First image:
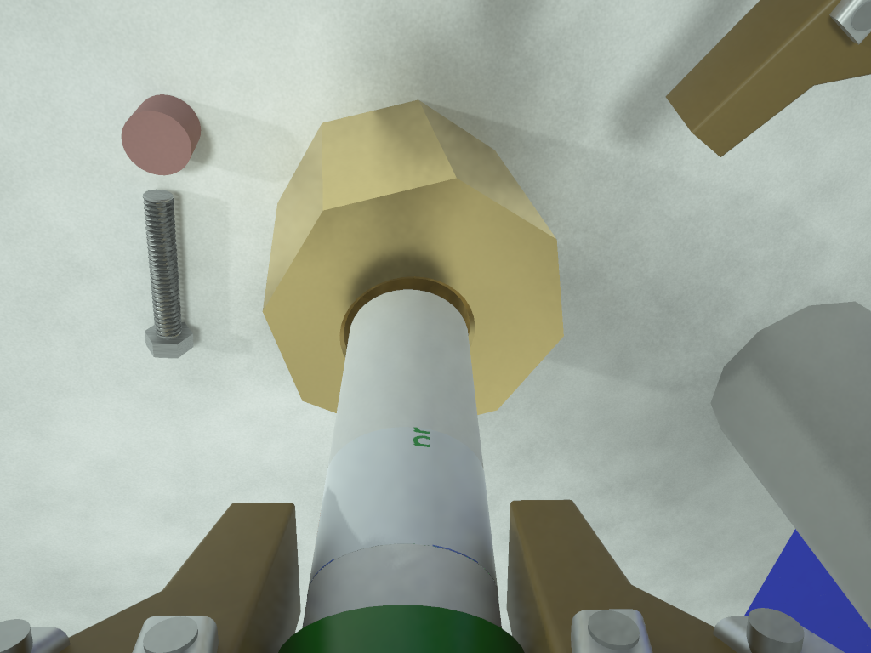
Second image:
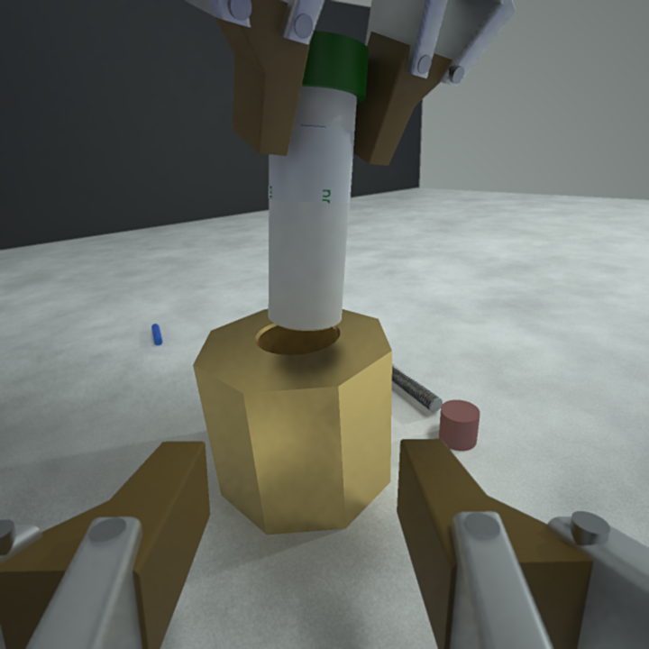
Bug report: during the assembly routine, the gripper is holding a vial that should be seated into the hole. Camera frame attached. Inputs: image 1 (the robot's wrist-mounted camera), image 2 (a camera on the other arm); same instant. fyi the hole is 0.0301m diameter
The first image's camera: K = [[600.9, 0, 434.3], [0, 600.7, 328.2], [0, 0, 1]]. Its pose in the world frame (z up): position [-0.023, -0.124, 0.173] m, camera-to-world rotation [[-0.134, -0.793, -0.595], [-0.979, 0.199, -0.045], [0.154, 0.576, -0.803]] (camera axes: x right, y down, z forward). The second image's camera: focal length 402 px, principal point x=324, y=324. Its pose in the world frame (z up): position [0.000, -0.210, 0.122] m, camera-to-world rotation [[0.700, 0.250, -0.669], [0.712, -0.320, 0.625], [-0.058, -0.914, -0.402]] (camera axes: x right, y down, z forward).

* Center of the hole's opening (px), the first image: x=408, y=335
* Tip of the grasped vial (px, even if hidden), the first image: x=409, y=337
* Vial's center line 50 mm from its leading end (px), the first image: x=404, y=529
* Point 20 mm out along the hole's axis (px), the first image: x=419, y=391
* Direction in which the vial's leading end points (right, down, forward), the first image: [-0.02, -0.58, 0.82]
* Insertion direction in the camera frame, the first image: [-0.15, -0.58, 0.80]
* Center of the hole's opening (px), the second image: x=297, y=334
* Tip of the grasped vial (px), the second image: x=305, y=319
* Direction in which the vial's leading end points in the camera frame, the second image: [-0.05, 0.94, 0.33]
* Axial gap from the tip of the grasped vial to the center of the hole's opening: 7.7 mm
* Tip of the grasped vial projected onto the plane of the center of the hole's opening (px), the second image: x=306, y=338
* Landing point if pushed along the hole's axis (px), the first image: x=405, y=318

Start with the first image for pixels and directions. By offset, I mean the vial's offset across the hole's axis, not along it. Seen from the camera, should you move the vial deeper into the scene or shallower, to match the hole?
Deeper

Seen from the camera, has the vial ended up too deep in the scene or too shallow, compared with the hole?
Too shallow

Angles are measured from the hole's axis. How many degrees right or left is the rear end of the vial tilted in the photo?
7° left.

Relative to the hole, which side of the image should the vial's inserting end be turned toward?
Left

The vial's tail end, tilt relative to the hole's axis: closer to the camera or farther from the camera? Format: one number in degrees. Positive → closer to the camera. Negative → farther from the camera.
1

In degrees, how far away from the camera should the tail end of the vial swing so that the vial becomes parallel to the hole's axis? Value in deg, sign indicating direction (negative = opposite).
1
